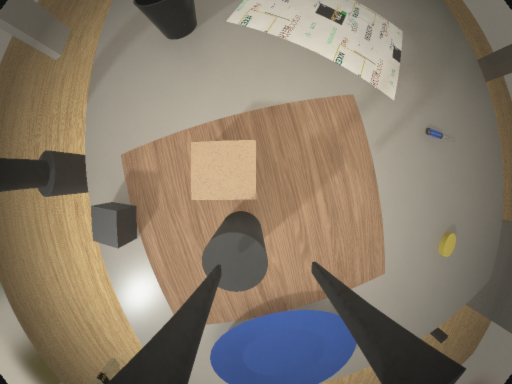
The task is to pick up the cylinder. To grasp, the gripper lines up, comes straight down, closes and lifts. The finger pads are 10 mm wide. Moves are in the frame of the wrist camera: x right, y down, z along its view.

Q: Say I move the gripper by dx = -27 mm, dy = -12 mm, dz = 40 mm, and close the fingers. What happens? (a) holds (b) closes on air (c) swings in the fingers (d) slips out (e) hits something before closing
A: a

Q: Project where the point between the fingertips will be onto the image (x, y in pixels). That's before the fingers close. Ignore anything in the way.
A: [234, 240]

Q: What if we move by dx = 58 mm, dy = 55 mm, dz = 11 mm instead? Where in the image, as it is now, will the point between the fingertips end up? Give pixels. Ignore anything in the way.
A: [328, 314]

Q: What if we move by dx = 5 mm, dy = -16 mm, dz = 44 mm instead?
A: [270, 234]

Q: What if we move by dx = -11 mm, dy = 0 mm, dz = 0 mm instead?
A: [252, 269]

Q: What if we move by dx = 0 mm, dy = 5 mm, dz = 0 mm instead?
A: [267, 276]

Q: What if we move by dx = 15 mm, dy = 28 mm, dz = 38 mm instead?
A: [280, 280]

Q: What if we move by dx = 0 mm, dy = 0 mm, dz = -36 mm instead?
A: [270, 294]

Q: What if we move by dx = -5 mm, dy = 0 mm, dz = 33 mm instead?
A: [259, 255]

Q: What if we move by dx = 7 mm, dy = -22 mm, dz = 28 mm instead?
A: [273, 231]
